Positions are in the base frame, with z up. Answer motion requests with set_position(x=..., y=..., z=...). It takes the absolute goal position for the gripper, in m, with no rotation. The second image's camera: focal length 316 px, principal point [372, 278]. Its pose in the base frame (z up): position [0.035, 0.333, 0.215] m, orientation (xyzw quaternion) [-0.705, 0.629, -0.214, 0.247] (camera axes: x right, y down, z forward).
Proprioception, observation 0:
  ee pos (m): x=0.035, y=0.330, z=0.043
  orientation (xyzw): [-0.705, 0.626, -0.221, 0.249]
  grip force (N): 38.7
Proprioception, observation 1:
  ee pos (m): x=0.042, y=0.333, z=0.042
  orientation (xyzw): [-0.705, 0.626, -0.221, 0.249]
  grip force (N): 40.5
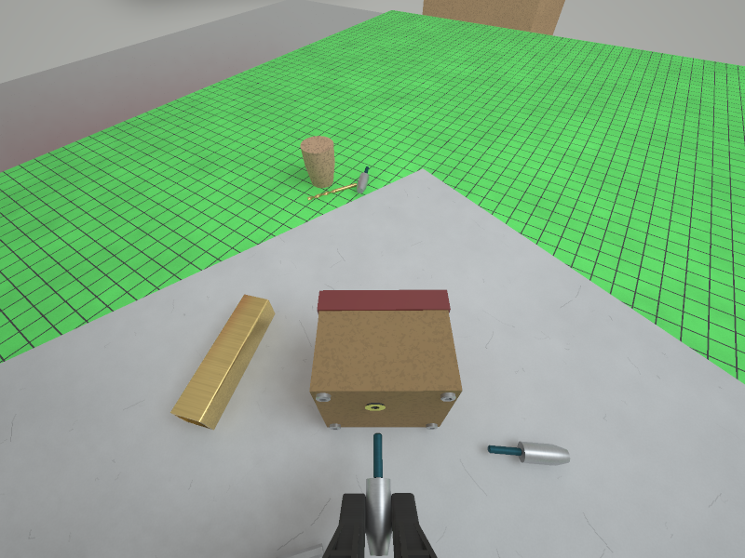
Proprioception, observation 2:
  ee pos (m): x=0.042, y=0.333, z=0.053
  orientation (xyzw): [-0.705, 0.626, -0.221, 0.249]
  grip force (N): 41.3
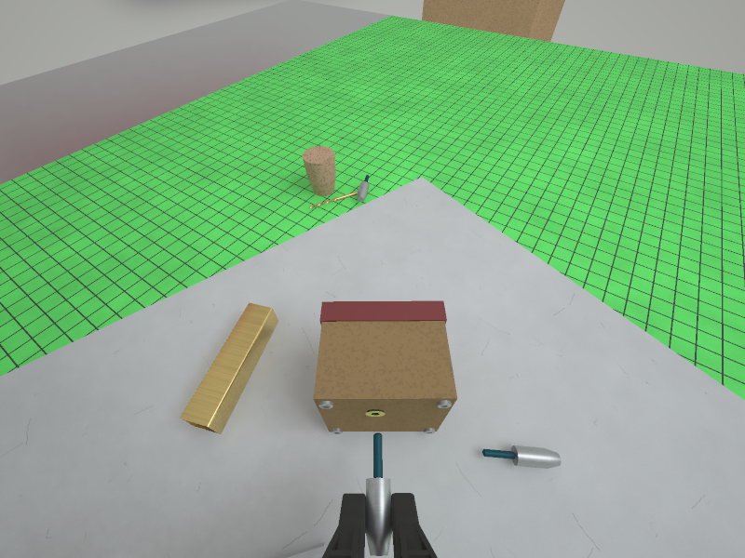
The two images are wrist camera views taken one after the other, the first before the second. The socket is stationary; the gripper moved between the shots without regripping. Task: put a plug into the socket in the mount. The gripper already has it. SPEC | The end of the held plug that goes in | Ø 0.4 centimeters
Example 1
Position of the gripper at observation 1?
x=0.042, y=0.333, z=0.042

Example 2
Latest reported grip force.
41.3 N

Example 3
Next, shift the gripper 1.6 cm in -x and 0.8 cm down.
set_position(x=0.026, y=0.333, z=0.045)
